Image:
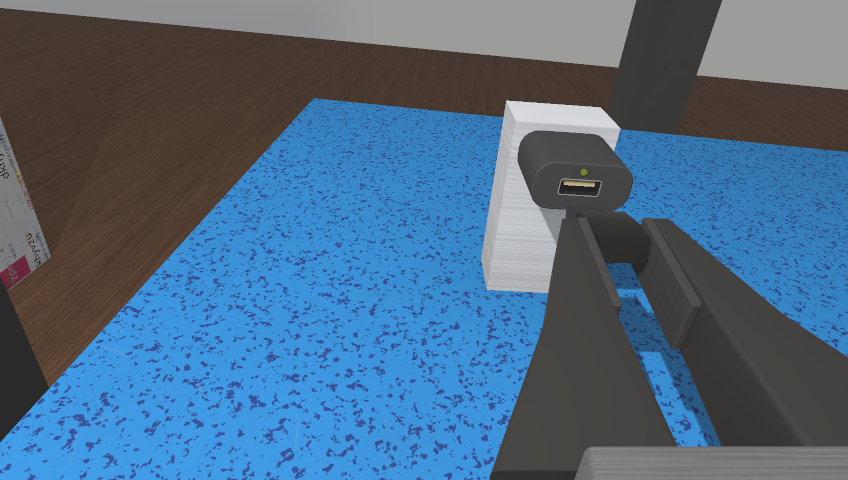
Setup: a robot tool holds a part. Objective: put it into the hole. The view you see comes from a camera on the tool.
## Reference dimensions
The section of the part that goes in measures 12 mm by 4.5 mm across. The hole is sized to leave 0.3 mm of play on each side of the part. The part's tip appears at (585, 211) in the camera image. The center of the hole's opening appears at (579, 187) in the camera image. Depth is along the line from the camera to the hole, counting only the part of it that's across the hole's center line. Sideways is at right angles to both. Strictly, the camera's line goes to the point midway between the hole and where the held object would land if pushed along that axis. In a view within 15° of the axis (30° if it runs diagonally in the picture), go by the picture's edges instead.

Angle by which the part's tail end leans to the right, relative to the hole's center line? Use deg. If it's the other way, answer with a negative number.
7

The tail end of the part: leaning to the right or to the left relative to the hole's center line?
Right

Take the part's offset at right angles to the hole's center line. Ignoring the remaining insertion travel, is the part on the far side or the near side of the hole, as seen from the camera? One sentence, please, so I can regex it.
It is on the far side.

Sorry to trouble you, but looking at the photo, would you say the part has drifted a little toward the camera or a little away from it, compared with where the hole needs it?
away

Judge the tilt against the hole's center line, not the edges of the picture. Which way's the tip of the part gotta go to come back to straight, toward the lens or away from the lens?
Toward

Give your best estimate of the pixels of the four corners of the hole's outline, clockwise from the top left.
(561, 179), (601, 181), (597, 196), (558, 193)

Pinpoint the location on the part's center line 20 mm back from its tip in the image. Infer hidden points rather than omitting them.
(609, 235)

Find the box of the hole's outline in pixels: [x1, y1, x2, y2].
[558, 179, 601, 196]

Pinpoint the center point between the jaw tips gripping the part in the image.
(608, 239)

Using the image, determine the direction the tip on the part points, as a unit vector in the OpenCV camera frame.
[-0.03, -0.36, 0.93]

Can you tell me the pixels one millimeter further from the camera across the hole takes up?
2.7

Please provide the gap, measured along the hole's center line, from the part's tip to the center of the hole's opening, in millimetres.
10

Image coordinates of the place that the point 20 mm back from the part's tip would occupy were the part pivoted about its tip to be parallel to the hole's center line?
(605, 247)

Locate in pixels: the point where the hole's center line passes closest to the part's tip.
(588, 202)

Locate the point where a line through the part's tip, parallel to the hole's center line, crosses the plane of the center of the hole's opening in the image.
(577, 196)
